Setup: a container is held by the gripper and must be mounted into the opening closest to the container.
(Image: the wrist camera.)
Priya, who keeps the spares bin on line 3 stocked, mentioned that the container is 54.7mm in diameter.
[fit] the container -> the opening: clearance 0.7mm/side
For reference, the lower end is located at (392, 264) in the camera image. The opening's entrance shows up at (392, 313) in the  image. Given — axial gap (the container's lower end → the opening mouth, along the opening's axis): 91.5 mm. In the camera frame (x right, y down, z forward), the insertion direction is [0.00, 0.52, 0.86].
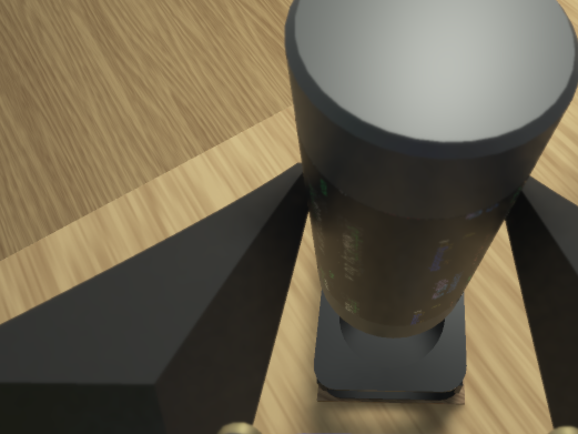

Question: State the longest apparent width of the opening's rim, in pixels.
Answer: 106 px

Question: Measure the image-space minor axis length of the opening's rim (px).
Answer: 104 px

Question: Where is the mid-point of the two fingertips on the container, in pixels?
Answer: (406, 178)

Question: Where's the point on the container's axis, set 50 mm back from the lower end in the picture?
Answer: (404, 201)

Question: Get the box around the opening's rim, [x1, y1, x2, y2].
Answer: [339, 263, 444, 367]

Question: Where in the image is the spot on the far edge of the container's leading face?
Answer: (387, 204)

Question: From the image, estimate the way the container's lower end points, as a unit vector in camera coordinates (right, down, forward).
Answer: [-0.09, 0.51, 0.86]

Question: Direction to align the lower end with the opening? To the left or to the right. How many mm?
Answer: Left, 1.9 mm

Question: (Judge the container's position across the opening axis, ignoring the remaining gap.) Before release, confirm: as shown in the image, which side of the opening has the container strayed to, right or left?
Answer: Right

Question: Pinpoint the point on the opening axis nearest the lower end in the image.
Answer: (385, 241)

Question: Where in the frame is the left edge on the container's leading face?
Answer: (323, 268)

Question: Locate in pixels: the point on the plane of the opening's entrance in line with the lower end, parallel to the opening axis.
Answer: (397, 330)

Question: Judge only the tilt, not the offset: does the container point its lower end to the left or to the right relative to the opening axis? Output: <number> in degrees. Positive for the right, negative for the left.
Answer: -5

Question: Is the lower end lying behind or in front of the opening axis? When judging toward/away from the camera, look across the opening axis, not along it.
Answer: In front

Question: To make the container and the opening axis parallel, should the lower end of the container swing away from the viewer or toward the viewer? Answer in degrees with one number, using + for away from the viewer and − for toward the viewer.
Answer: -1

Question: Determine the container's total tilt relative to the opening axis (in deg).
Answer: 5 deg
